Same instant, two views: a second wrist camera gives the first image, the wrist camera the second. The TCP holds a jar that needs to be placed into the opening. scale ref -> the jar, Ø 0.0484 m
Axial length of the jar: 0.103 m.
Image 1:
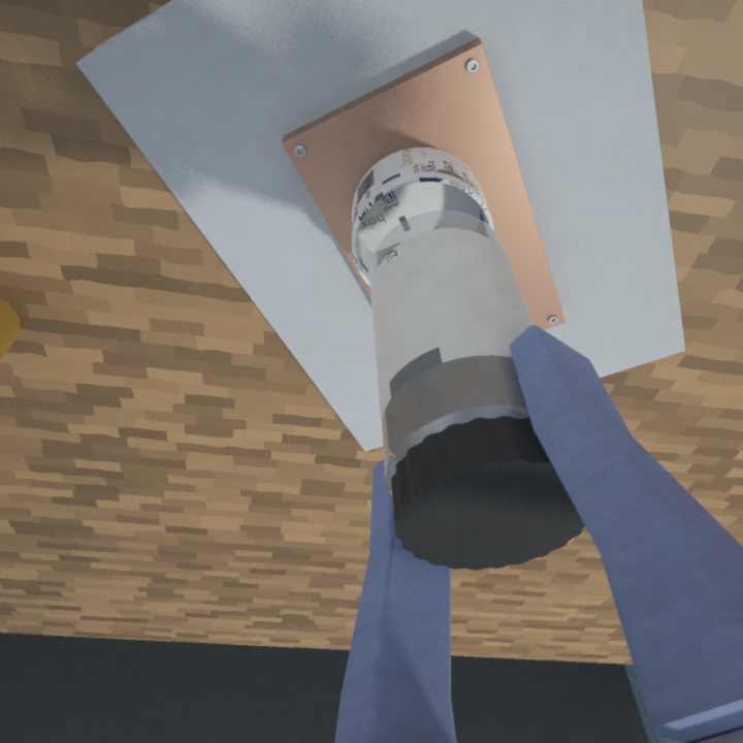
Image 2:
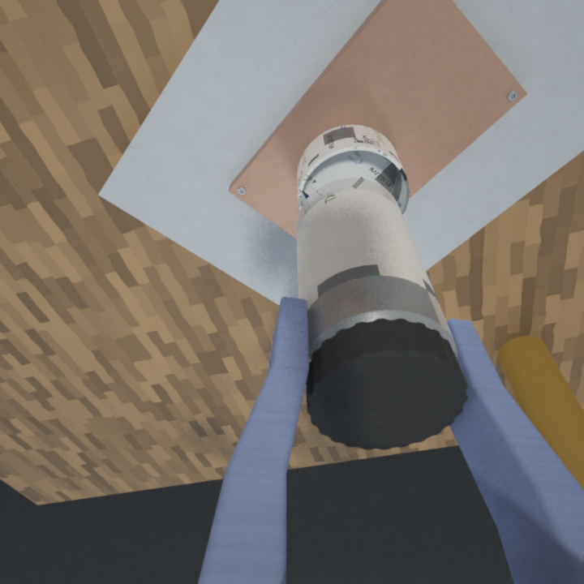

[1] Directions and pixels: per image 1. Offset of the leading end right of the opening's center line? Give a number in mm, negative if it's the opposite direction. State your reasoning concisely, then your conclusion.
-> Leading end at (436, 268), opening at (423, 246)
Gap along the axis ≈ 23.1 mm
Pushed straight in, it lands at (430, 236)
Its miss has a component of 9.0 px right
Scale that way ≈ 2.57 px/mm
Offset = 9.0 / 2.57 = 3.5 mm
Answer: +3.5
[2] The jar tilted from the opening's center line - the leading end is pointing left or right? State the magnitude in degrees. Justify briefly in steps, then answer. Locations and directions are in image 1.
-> Leading end at (436, 268)
50 mm back along its center line: (458, 363)
If it were straight, that would be at (453, 360)
The difference has a component of 4.3 px right
At about 3.41 px/mm, that's 4.3 / 3.41 = 1.3 mm
Its back end leans asin(1.3 / 50) = 1° that way, so its leading end points left
Answer: left, 1°
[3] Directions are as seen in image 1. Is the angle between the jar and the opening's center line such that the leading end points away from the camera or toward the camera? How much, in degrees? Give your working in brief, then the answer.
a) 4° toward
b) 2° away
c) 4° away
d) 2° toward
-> Leading end at (436, 268)
50 mm back along its center line: (458, 363)
If it were straight, that would be at (453, 360)
The difference has a component of 3.5 px away from the camera
At about 2.49 px/mm, that's 3.5 / 2.49 = 1.4 mm
Its back end leans asin(1.4 / 50) = 2° that way, so its leading end points toward the camera
Answer: d
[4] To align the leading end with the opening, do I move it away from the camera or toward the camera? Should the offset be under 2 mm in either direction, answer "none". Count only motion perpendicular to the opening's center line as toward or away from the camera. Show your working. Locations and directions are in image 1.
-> Image 1: leading end at (436, 268), opening at (423, 246)
Image 2: leading end at (347, 224), opening at (353, 200)
Let g be the gap along the axis, d the offset away from image 1's camera, and s the offset to the right in image 1
s ≈ 3.5 mm
In image 1 it looks 8.6 mm out along the axis: 0.51 g + 0.86 d - 0.01 s = 8.6
In image 2 it looks 10.0 mm out along the axis: 0.5 g - 0.32 d - 0.8 s = 10.0
Solving: g = 23.2 mm, d = -3.7 mm
Answer: away
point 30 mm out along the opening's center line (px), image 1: (430, 290)
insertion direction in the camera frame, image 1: [-0.02, -0.68, 0.74]
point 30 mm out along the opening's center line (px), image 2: (360, 233)
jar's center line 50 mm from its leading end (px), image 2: (362, 290)
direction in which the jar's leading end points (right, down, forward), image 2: [-0.01, -0.62, 0.78]
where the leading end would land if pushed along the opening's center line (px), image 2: (343, 199)
